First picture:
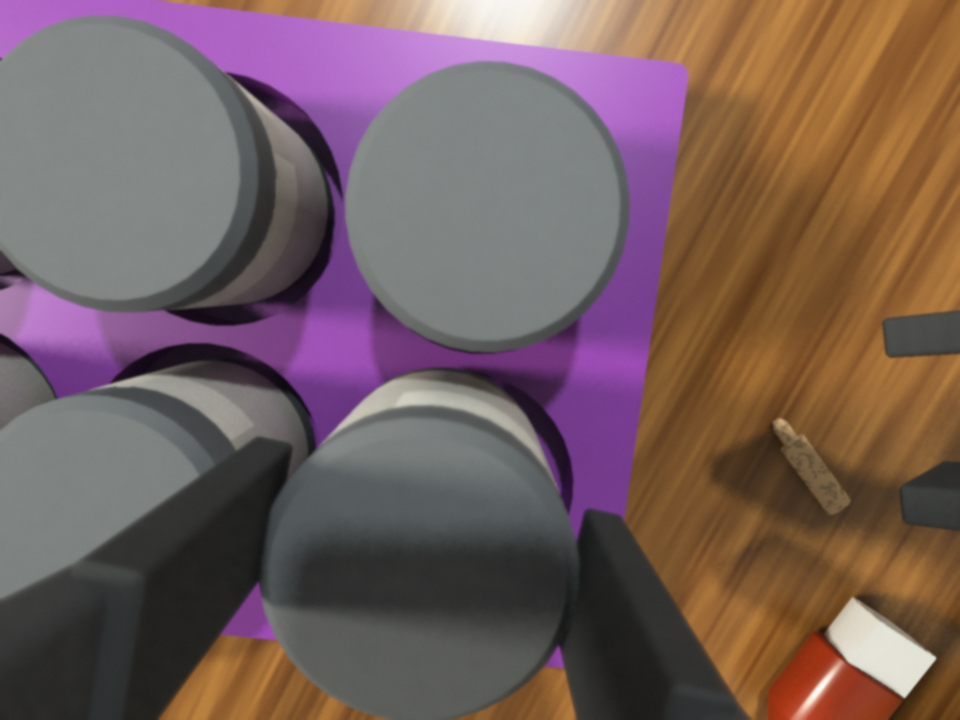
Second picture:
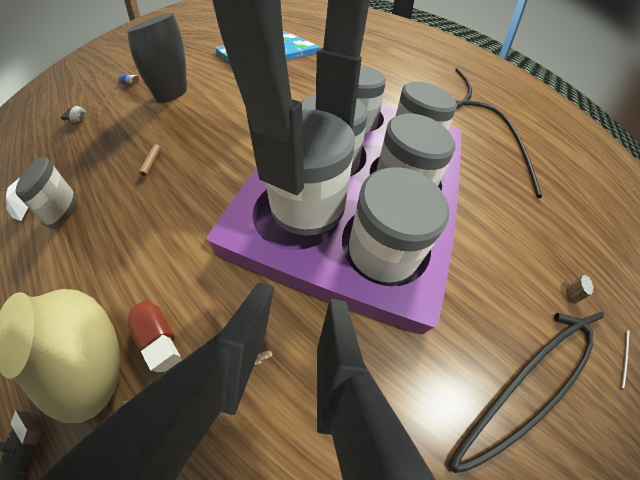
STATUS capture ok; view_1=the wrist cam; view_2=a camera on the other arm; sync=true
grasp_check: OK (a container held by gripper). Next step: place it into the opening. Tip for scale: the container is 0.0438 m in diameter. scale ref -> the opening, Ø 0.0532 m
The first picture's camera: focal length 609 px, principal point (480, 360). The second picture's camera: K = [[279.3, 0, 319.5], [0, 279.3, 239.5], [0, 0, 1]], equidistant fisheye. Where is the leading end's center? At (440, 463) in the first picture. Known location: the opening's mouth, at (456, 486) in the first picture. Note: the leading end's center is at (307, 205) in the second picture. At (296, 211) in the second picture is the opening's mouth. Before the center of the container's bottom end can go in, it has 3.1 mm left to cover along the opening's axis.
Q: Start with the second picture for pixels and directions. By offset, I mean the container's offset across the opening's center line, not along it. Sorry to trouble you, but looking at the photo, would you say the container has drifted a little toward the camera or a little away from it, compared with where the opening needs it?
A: away
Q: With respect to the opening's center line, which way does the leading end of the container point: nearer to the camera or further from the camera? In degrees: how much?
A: 0°
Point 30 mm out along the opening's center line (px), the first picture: (451, 542)
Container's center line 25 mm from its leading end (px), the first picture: (432, 504)
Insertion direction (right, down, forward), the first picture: [-0.01, -0.12, 0.99]
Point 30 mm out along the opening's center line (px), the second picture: (293, 176)
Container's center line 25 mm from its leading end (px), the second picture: (307, 176)
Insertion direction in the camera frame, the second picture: [-0.02, 0.52, 0.85]
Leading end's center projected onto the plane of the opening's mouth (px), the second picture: (307, 209)
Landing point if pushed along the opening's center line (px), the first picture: (441, 459)
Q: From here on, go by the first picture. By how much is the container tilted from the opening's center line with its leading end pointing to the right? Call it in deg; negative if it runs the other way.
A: 0
